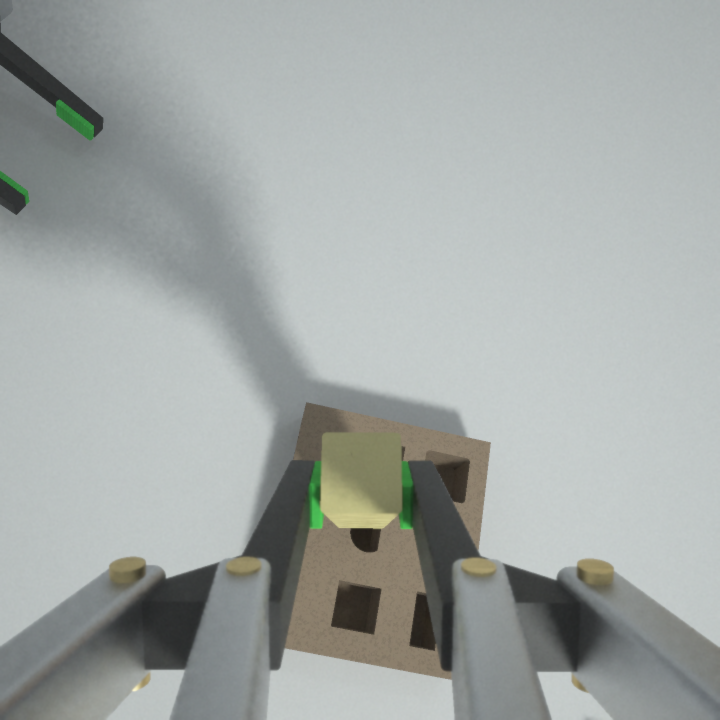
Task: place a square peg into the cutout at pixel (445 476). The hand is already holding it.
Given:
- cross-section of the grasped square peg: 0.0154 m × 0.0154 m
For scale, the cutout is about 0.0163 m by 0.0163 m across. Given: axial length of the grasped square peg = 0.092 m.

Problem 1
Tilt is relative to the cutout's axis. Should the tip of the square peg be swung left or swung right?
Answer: It should be swung left.

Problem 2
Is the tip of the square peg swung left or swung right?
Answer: It's swung right.

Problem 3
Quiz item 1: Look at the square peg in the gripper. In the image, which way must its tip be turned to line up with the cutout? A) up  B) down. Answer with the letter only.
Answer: B

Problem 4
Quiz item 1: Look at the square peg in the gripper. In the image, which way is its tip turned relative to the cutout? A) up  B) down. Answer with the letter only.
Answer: A

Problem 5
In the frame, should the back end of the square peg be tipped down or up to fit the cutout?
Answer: up

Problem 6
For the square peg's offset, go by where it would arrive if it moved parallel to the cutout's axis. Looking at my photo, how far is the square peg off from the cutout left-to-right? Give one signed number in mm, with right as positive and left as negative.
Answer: -32.2 mm

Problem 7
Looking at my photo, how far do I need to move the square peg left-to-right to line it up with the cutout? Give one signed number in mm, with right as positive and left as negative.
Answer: +32.2 mm

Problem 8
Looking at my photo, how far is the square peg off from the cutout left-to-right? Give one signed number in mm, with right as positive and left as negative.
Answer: -32.2 mm

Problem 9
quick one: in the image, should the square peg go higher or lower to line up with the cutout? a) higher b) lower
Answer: a

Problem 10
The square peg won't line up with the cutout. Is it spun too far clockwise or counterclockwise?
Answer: It's spun 10° too far counterclockwise.

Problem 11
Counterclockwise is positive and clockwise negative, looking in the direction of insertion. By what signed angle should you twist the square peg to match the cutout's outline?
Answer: -10°
